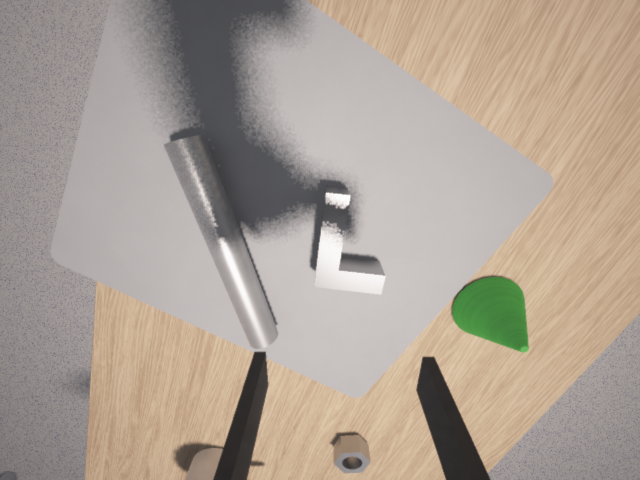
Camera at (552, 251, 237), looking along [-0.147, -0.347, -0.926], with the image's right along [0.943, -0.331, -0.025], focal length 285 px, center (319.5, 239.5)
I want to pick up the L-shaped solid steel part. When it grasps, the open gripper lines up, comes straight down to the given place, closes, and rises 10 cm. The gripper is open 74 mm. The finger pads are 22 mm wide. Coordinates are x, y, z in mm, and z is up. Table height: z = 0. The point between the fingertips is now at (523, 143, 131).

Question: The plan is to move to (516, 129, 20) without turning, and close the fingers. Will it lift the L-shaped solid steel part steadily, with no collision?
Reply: No.

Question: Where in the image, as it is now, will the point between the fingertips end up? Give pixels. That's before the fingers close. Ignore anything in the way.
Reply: (333, 280)
